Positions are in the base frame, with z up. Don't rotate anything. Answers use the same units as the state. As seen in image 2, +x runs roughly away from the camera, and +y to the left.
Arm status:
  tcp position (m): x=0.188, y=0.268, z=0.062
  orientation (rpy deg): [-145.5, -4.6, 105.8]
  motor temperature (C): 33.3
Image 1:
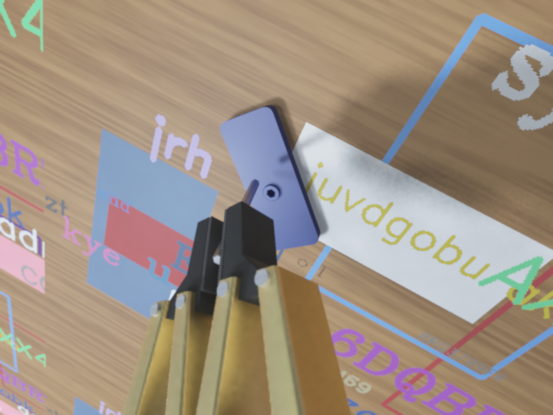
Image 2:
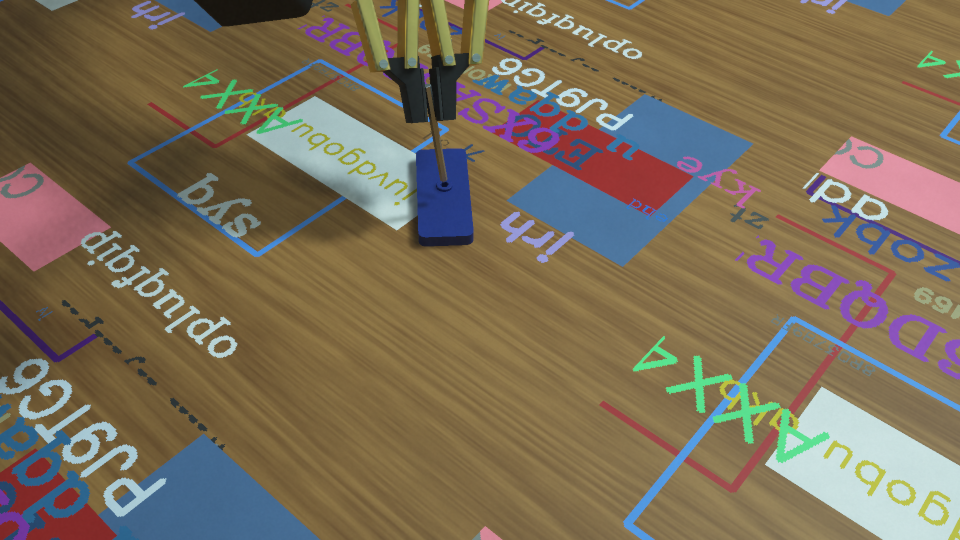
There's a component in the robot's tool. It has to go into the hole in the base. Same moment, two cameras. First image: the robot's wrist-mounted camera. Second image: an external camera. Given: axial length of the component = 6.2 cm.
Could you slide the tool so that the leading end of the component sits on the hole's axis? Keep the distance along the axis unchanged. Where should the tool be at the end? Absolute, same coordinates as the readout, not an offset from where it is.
x=0.200, y=0.268, z=0.062

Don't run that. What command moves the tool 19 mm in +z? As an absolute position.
x=0.188, y=0.268, z=0.081
